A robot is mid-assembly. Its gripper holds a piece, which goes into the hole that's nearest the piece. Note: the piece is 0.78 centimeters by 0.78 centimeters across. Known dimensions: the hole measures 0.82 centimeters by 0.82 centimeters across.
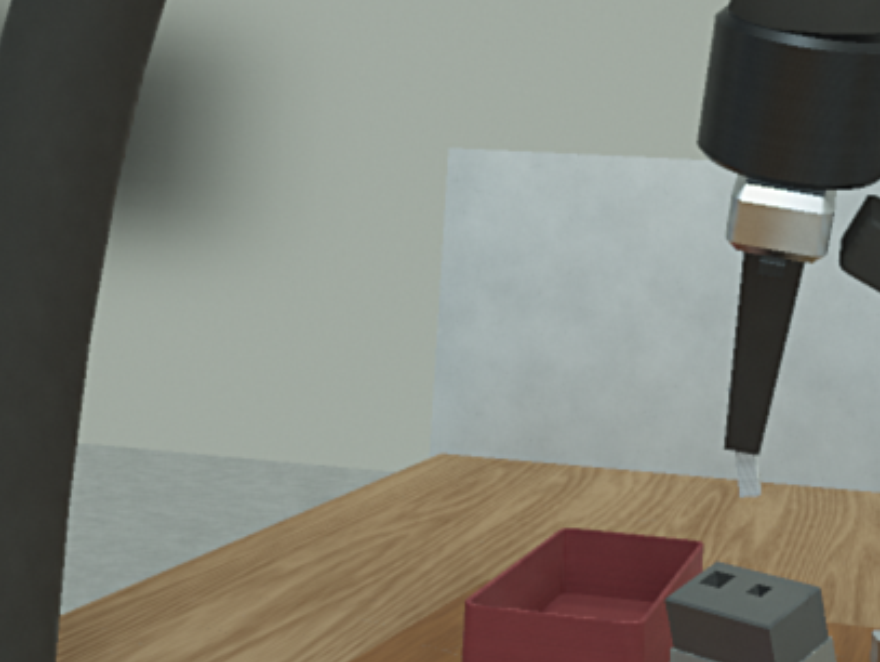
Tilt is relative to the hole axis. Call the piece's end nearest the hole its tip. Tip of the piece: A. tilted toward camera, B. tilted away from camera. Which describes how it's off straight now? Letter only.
A
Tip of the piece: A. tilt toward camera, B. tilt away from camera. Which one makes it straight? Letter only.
B
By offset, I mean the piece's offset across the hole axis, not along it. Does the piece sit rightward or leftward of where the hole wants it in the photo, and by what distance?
Rightward, 3.2 mm
